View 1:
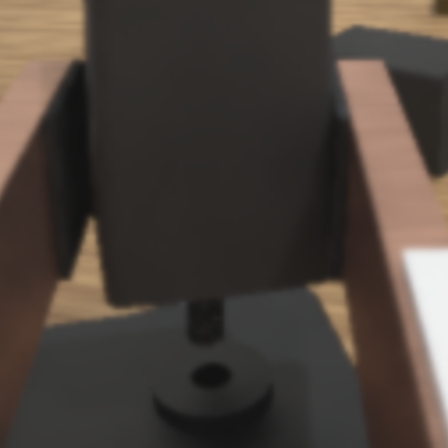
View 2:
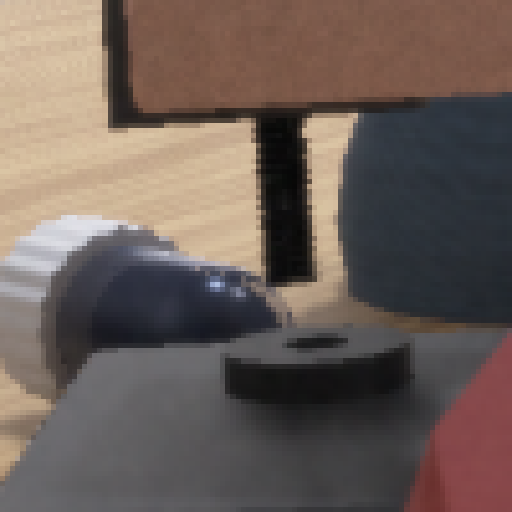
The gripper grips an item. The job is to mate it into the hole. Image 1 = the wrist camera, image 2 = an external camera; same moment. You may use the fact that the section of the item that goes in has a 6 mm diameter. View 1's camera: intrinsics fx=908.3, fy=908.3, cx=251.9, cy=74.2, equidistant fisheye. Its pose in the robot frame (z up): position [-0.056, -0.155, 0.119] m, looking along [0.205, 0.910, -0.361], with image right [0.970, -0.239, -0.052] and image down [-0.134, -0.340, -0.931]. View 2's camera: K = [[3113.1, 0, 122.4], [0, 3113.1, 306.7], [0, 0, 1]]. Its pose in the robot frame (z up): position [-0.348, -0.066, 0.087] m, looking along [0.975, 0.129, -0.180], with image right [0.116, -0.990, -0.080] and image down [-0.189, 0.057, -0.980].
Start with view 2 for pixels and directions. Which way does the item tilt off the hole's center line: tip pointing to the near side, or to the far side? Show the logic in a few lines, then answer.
If it were straight, the item would be seen about 80° from end-on
It's seen about 83° from end-on
Its upper end leans 83 - 80 = 3° to the far side, so its tip points to the near side
=> near side

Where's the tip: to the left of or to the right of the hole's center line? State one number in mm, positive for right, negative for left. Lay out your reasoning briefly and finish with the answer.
Tip at x=290, y=281, hole at x=316, y=342
Gap along the axis ≈ 6.4 mm
Pushed straight in, it lands at x=295, y=343
Its miss has a component of 20.9 px left
Scale that way ≈ 9.92 px/mm
Offset = 20.9 / 9.92 = 2.1 mm
=> -2.1

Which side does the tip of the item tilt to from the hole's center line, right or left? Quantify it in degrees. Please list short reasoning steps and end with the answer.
Tip at x=290, y=281
10 mm back along its center line: x=283, y=183
If it were straight, that would be at x=283, y=183
The difference has a component of 0.1 px left
At about 10.0 px/mm, that's 0.1 / 10.0 = 0.0 mm
Its upper end leans asin(0.0 / 10) = 0° that way
=> 0 degrees

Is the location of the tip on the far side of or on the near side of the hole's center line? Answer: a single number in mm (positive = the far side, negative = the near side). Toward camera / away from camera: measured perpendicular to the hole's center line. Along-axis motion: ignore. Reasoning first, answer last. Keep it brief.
View 2: tip at x=290, y=281, hole at x=316, y=342
View 1: tip at x=205, y=336, hole at x=211, y=375
Let g be the gap along the axis, d the offset away from view 2's camera, and s the offset to the right in view 2
s ≈ -2.1 mm
In view 2 it looks 6.3 mm out along the axis: 0.98 g + 0.2 d = 6.3
In view 1 it looks -0.2 mm across the axis (right is positive): 0.98 d + 0.21 s = -0.2
Solving: g = 6.4 mm, d = 0.2 mm
=> 0.2
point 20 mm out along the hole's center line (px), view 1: x=200, y=271
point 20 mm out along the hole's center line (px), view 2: x=302, y=146
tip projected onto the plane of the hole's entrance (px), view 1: x=209, y=367
